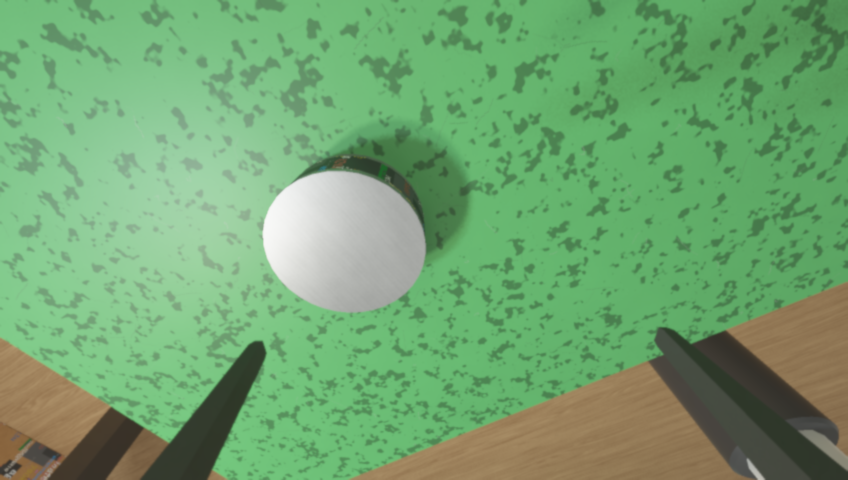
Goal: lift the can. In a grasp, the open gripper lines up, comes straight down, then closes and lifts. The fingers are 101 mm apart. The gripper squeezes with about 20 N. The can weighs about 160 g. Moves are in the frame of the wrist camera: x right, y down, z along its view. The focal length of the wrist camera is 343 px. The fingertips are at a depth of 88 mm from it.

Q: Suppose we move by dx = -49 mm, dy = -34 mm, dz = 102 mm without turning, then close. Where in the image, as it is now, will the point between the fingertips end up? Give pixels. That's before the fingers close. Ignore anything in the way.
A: [353, 225]

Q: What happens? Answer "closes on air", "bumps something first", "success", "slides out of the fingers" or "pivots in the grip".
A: success

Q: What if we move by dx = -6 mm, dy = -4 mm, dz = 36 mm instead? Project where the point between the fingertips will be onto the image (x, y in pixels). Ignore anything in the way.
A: [434, 299]

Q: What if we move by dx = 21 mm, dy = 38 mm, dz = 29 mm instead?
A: [513, 427]
